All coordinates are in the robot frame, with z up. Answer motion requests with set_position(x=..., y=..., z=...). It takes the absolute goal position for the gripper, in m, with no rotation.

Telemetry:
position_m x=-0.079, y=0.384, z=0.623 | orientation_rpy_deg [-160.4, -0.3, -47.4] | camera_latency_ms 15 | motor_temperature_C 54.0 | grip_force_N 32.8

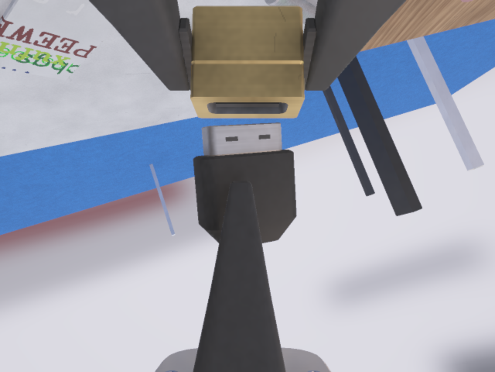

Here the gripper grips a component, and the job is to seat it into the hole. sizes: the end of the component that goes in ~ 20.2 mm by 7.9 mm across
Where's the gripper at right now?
x=-0.079, y=0.384, z=0.623
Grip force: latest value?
32.8 N
